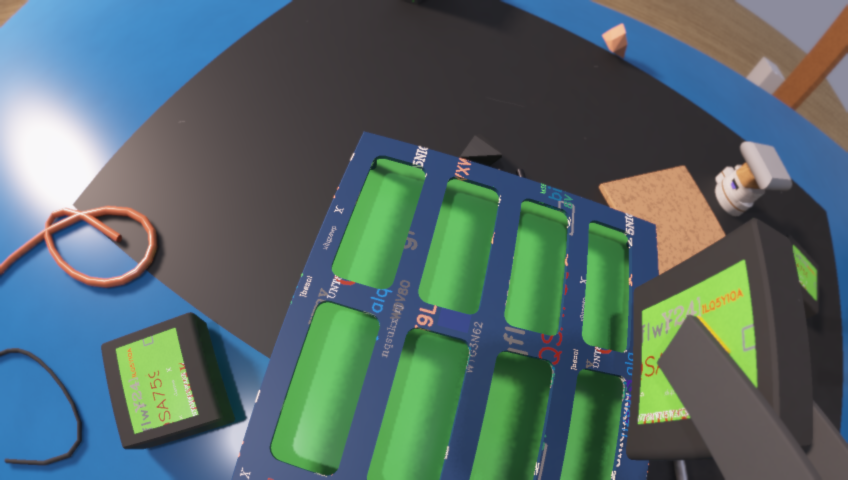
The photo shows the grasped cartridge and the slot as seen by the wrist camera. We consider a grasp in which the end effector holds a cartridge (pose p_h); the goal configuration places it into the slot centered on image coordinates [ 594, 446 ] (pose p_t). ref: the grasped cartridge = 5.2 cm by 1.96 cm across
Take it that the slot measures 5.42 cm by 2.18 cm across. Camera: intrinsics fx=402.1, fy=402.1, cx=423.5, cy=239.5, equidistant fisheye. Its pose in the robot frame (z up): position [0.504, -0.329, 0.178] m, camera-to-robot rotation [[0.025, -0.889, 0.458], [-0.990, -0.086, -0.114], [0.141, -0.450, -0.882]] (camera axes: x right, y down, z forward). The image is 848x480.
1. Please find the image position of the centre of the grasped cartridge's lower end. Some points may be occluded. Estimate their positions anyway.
[654, 373]
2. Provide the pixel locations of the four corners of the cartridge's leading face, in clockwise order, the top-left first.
[633, 289], [672, 301], [668, 457], [625, 456]
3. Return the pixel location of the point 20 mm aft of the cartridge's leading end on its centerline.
[704, 359]
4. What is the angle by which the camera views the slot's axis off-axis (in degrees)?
31°
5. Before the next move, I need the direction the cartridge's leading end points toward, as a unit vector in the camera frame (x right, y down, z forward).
[-0.22, 0.42, 0.88]
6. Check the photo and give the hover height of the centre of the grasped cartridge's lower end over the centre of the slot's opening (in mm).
29.1 mm
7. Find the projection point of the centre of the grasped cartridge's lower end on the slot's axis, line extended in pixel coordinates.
[645, 444]
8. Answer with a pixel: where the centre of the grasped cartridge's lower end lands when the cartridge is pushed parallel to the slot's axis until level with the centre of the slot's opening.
[603, 387]
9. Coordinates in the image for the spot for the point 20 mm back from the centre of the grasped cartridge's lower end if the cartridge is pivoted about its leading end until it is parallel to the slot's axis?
[699, 358]
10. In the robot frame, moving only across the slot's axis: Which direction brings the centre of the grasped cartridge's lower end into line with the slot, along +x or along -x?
-x
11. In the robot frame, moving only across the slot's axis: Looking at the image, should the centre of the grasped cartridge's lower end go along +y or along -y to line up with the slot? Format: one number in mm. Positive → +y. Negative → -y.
5.2
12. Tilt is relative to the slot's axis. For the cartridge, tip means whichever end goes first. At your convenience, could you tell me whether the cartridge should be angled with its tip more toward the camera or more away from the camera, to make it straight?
Away
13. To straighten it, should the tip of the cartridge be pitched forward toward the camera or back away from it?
The tip should be pitched back away from the camera.
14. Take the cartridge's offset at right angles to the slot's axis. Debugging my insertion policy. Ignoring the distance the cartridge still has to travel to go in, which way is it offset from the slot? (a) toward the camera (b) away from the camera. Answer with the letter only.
b
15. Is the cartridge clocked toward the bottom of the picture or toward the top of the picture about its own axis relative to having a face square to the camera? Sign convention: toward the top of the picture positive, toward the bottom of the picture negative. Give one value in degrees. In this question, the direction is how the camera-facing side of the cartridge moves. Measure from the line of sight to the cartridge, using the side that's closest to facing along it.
17
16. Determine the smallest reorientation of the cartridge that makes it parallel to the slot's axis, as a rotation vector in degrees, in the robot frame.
[-5, 1, 0]
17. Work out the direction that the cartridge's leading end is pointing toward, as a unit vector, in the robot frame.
[0.02, 0.08, -1.00]
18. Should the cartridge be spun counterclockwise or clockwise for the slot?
Clockwise
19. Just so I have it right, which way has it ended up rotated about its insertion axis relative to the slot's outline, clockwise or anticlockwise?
Anticlockwise
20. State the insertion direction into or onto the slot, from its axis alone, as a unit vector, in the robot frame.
[0.00, 0.00, -1.00]
